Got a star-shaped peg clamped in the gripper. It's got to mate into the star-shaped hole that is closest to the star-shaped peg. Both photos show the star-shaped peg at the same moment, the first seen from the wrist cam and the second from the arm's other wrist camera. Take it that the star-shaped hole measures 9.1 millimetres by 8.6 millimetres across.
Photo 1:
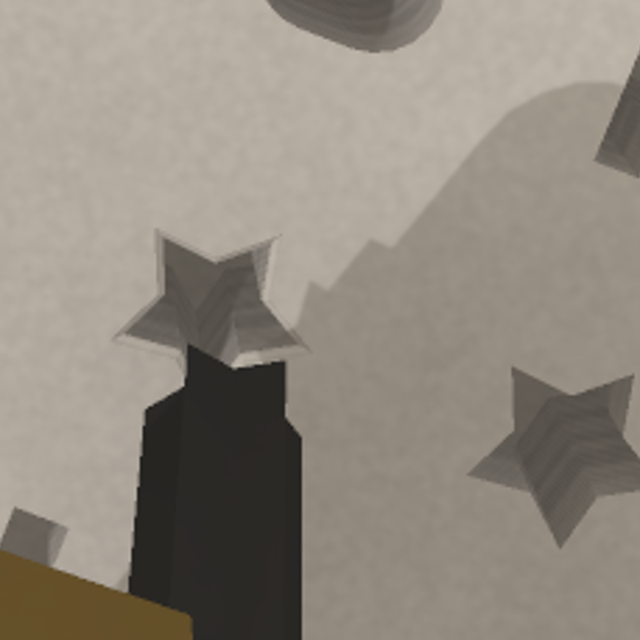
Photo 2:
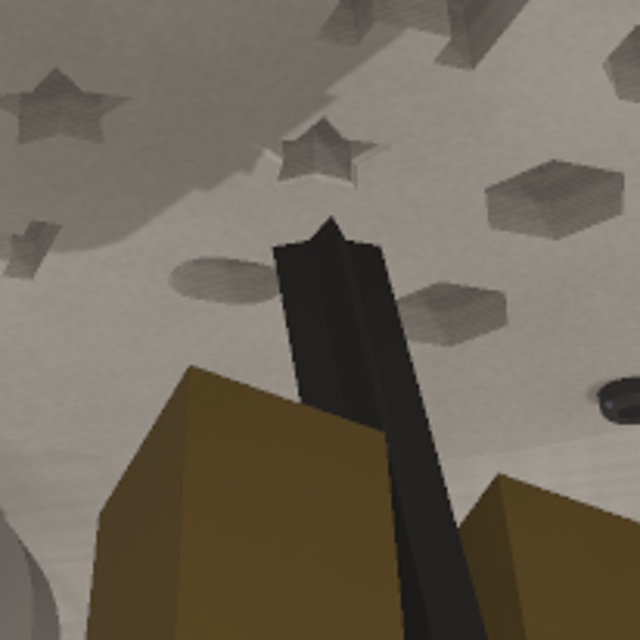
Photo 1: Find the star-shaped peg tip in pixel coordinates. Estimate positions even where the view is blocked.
(227,396)
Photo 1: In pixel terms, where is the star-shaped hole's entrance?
(213,315)
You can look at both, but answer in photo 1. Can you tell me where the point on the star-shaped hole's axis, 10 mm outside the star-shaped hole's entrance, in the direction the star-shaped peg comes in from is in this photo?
(226,404)
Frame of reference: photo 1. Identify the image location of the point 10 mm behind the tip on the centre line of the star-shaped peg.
(219,560)
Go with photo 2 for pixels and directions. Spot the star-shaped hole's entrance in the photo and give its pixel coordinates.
(318,158)
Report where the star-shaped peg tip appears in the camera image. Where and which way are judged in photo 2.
(323,254)
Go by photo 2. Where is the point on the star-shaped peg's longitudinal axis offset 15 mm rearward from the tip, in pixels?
(364,440)
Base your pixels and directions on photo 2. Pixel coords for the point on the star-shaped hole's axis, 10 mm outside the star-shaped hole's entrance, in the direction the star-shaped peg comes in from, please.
(327,289)
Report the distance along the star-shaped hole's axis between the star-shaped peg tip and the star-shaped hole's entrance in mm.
8 mm
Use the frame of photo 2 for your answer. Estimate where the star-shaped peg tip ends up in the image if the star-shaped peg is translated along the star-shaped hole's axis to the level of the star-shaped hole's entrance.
(316,153)
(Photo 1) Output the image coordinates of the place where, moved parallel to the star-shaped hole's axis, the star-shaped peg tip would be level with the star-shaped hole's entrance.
(216,327)
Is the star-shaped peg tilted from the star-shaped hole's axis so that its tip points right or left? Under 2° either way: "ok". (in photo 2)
left
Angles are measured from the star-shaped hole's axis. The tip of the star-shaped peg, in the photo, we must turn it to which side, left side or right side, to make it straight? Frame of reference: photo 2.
right
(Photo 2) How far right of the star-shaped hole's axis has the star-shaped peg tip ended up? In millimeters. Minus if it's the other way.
0
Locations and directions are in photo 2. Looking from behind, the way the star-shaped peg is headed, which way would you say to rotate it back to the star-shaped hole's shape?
Counterclockwise.
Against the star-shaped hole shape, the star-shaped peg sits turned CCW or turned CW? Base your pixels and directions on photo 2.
CW
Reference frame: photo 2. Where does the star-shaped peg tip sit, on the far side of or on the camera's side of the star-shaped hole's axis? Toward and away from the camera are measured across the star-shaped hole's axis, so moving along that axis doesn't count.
camera's side
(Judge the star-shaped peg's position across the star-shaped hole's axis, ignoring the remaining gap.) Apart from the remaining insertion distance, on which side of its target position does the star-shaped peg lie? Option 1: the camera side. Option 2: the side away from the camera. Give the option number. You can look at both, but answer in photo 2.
1
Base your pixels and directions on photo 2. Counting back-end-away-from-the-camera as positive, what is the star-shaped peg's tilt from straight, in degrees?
-17 degrees
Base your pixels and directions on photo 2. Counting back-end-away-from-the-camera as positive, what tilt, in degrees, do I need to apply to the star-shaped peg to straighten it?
17 degrees
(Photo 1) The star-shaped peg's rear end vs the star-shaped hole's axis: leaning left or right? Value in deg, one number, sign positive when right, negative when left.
-8
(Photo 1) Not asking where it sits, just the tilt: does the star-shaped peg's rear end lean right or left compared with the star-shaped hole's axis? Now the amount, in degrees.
8° left
